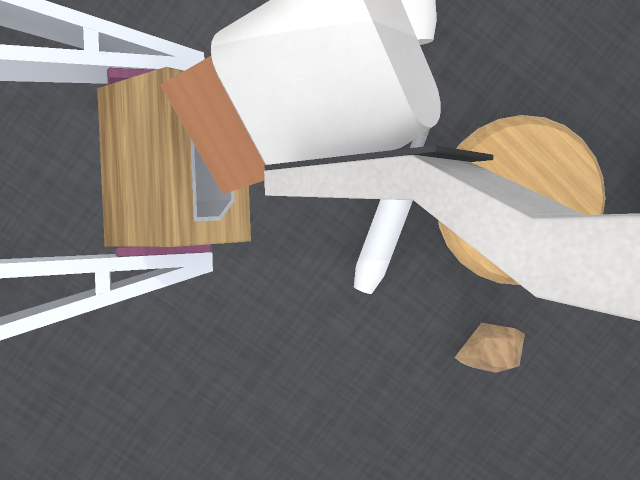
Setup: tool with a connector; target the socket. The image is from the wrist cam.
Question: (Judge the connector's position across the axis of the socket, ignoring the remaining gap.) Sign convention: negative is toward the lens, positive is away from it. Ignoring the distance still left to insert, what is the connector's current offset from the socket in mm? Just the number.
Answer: -6.2
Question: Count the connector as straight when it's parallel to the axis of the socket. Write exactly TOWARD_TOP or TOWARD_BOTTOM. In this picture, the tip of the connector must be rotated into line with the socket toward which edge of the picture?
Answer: TOWARD_TOP
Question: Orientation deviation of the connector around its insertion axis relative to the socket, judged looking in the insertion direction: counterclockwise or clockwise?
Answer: counterclockwise
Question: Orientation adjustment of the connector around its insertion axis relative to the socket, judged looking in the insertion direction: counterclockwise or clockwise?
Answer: clockwise
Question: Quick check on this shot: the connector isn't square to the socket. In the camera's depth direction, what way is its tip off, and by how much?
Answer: Toward the camera, 3°
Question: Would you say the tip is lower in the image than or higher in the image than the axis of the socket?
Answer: Higher
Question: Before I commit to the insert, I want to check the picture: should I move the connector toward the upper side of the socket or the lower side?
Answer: Move it toward the lower side in the picture.
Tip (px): [205, 132]
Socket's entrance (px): [212, 160]
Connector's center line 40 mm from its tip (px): [372, 57]
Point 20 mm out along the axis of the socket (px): [281, 150]
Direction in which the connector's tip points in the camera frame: [-0.76, 0.18, 0.62]
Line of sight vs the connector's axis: 45°
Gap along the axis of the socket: 0.66 cm
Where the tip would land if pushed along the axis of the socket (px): [184, 136]
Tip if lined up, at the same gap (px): [233, 157]
